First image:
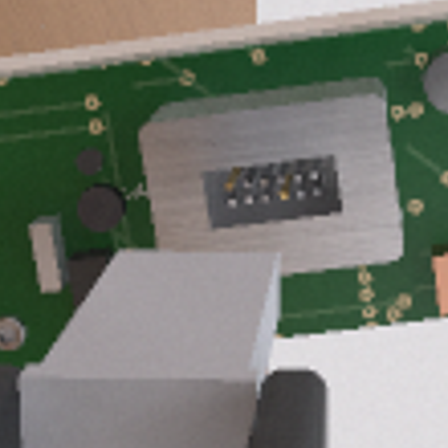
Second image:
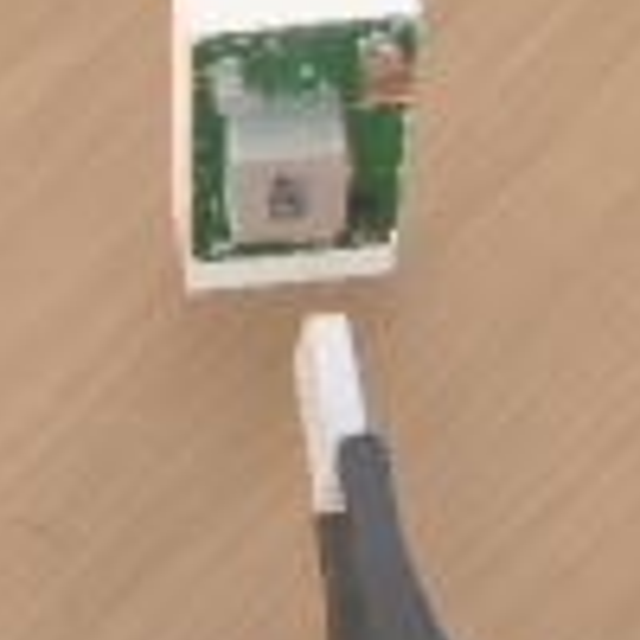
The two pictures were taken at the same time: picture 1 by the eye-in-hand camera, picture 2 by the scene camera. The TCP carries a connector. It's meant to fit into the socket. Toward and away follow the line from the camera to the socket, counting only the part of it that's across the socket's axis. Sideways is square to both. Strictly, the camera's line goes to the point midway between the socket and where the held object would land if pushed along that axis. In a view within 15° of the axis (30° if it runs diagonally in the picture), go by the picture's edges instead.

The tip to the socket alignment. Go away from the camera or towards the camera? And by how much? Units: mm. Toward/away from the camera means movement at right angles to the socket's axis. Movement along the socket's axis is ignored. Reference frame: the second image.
5.3 mm towards
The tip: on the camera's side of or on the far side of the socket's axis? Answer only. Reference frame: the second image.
Far side
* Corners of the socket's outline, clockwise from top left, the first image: (201, 171), (334, 154), (343, 213), (210, 230)
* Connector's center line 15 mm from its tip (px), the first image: (172, 346)
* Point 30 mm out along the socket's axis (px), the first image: (243, 279)
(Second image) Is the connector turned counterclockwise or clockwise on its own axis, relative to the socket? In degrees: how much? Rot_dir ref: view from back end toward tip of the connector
8° clockwise
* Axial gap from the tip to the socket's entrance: 24.2 mm
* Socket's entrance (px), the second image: (289, 198)
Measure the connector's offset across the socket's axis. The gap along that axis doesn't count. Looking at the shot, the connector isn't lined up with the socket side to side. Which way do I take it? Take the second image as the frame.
Left
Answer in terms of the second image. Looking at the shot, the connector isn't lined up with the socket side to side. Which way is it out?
Right
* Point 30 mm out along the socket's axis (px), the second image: (314, 352)
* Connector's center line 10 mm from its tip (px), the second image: (327, 388)
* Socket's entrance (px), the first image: (272, 192)
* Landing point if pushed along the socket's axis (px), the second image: (298, 212)
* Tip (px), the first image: (199, 283)
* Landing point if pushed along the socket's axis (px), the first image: (230, 213)
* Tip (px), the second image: (318, 335)
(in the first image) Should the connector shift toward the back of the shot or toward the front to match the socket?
Toward the front
